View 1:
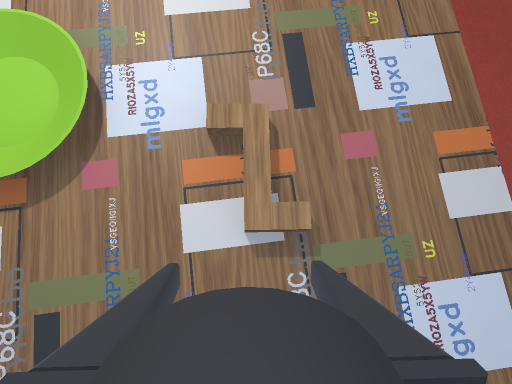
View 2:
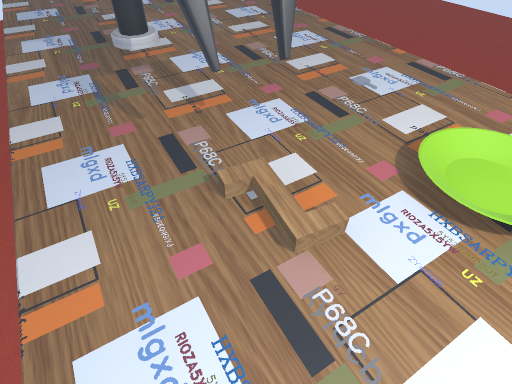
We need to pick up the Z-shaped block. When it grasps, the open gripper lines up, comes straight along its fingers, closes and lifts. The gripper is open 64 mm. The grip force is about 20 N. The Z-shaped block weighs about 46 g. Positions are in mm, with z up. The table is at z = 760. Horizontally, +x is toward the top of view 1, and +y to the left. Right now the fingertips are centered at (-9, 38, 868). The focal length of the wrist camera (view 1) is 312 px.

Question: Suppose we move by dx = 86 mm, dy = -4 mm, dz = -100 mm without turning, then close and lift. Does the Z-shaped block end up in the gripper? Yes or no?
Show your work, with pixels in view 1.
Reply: Open fingertips: (213, 164) and (288, 164)
Their height above the table: 8 mm
Way in: clear.
The fingers overlap it by 17 mm from their tips.
Width at the pads: 22 mm
Once gripped, the pads press on it head-on.
Weight: about 46 g
Center of mass: (256, 167)
The pads can hold that.
Answer: Yes
